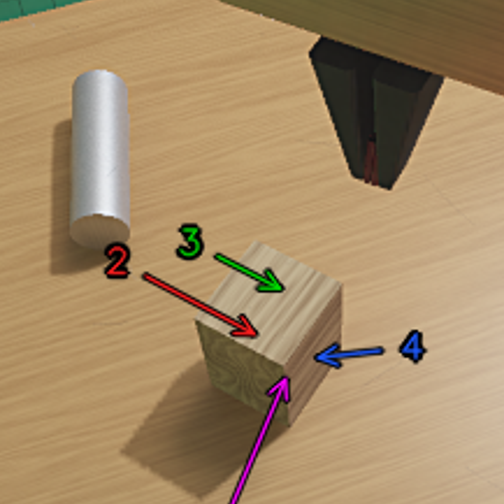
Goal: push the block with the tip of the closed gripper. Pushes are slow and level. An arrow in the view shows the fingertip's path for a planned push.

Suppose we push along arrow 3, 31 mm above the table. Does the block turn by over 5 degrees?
Yes.
